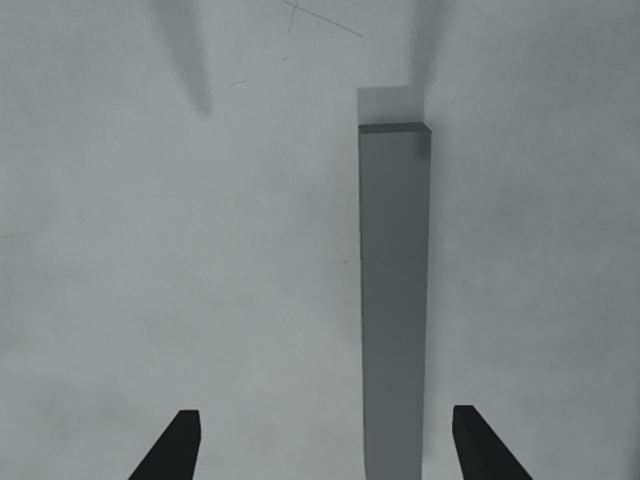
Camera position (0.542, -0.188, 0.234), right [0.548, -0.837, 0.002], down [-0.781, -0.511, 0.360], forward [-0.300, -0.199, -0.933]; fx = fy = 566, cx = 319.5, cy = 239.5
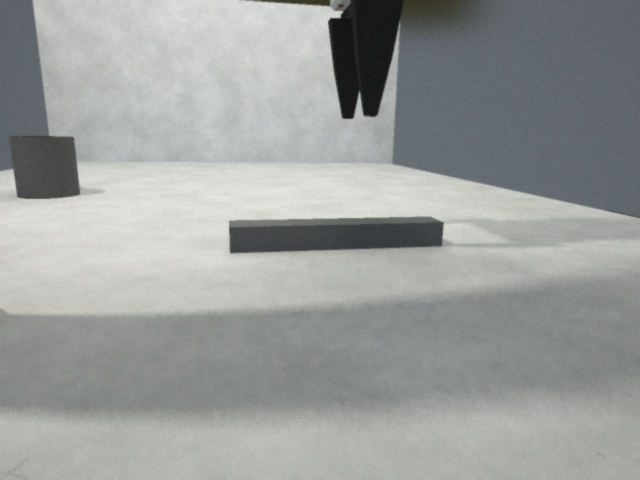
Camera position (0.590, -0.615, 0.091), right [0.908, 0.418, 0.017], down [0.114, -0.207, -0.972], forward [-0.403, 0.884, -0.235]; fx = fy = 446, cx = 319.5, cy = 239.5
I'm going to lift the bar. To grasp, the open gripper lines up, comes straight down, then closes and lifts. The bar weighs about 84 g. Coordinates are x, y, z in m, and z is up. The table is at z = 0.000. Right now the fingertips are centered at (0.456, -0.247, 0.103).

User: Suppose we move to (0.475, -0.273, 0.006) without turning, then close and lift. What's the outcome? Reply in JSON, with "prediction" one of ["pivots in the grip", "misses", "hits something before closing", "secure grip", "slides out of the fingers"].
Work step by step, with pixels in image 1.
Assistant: Open fingertips: (316, 271) and (477, 268)
Their height above the table: 0.006 m
Way in: clear.
The fingers overlap it by 0.015 m from their tips.
Width at the pads: 0.026 m
Once gripped, the pads press on it head-on.
Weight: about 84 g
Center of mass: (392, 321), 0.023 m horizontally from the middle of where it's gripped
The pads can hold that.
Answer: {"prediction": "secure grip"}
